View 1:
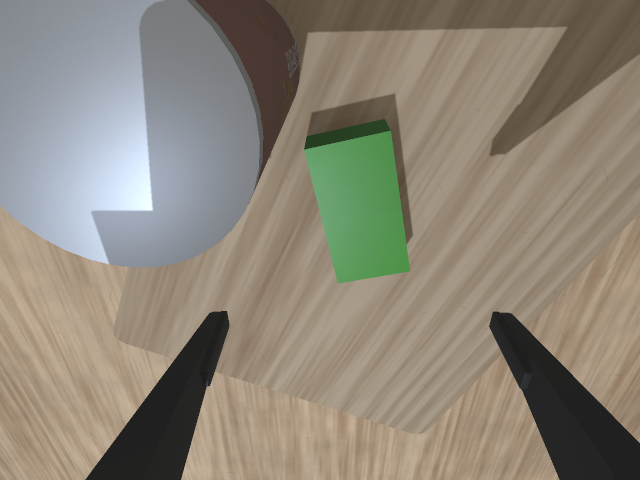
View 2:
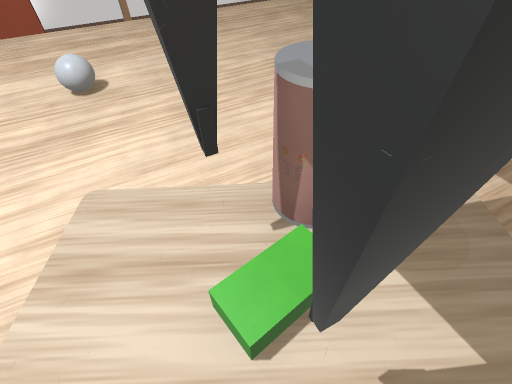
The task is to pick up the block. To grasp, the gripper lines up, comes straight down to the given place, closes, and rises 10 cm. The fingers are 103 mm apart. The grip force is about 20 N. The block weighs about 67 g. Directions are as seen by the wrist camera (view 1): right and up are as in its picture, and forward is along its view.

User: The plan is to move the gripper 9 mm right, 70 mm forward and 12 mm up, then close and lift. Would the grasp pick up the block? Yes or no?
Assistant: No
